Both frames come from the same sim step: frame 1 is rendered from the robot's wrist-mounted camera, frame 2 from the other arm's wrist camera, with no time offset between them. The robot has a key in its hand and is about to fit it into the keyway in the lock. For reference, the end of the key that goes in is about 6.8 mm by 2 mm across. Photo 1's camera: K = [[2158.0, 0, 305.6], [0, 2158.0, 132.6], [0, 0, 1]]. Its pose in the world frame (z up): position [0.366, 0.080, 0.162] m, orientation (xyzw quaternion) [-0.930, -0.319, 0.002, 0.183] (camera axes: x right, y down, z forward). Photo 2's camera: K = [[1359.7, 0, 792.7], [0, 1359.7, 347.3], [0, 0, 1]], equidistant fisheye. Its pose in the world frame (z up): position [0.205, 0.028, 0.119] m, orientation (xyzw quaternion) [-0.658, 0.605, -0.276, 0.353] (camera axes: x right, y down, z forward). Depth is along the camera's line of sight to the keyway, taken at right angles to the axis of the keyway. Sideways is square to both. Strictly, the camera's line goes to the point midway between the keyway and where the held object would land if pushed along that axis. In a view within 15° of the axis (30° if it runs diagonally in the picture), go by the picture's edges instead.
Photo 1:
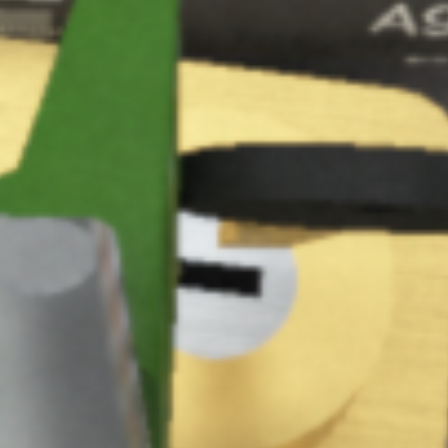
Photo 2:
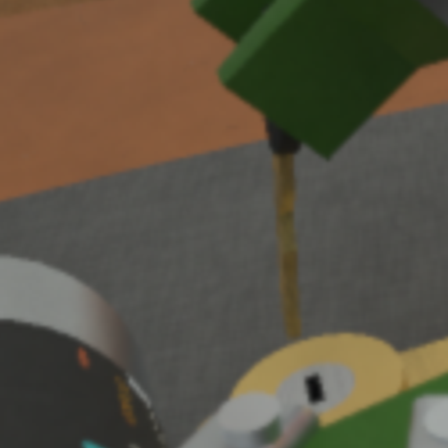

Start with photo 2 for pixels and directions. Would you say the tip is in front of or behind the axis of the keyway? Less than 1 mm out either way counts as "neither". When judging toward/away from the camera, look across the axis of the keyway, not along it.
neither

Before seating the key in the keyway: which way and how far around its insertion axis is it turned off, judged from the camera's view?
counterclockwise 4.9°

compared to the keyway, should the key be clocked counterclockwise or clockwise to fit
clockwise

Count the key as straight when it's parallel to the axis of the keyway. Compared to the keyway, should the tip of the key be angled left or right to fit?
Right.

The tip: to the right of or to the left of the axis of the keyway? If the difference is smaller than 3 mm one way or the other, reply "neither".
neither

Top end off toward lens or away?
away
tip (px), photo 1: [231, 234]
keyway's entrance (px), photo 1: [214, 277]
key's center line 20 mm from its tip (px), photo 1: [291, 214]
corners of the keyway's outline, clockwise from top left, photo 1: [169, 256], [263, 268], [260, 299], [165, 287]
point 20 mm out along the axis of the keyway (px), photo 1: [236, 196]
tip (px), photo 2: [293, 335]
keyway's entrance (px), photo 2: [314, 389]
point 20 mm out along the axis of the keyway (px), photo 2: [278, 278]
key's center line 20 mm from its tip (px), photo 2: [285, 205]
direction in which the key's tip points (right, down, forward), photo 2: [-0.08, 0.91, 0.41]
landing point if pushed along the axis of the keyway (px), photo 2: [311, 388]
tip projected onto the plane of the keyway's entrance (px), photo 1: [221, 272]
